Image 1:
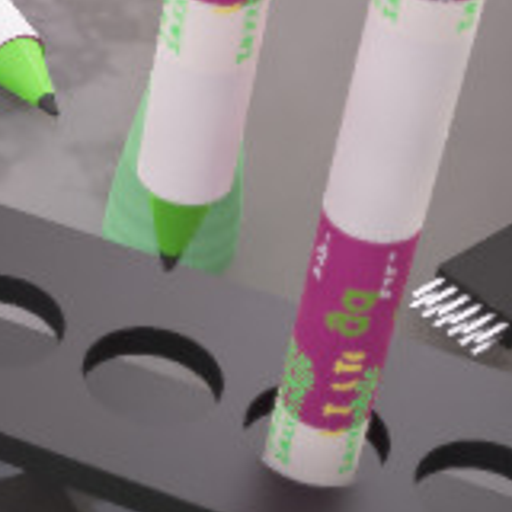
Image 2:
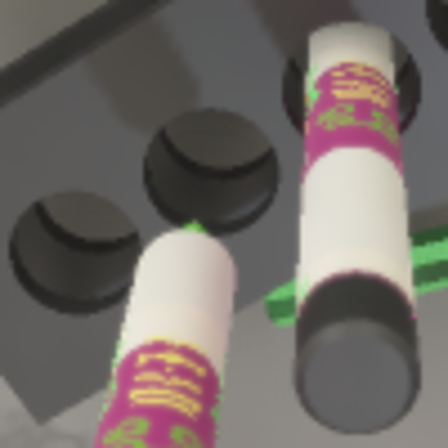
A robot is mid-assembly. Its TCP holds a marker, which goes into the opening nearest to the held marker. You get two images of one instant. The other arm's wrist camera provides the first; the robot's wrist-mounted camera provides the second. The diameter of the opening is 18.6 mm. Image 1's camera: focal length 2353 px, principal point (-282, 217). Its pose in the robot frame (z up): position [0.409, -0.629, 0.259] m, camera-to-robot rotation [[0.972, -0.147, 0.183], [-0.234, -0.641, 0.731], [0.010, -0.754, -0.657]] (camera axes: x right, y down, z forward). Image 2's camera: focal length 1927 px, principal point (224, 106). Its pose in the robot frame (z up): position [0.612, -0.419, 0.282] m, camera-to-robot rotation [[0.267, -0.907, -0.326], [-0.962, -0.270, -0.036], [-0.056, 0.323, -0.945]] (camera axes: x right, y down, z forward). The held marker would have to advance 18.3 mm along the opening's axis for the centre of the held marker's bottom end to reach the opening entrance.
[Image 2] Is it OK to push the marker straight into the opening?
Yes. It's lined up and straight, so guide it straight in.
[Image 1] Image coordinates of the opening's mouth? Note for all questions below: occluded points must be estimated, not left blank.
(152, 375)
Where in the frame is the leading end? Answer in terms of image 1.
(167, 269)
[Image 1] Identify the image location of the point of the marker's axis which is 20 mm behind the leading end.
(189, 147)
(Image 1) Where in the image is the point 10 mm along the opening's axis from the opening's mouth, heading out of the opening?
(162, 320)
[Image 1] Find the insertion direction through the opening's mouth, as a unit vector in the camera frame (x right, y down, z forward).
[-0.01, 0.75, 0.66]
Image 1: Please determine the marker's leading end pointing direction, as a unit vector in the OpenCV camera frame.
[-0.01, 0.75, 0.66]
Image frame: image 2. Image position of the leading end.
(195, 224)
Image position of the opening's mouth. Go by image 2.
(211, 173)
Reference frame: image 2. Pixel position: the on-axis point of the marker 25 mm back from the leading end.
(180, 308)
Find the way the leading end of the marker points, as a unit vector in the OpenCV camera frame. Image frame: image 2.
[0.06, -0.32, 0.94]
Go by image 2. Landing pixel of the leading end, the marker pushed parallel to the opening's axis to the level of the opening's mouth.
(205, 173)
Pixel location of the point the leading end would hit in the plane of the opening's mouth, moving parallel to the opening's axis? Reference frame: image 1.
(149, 371)
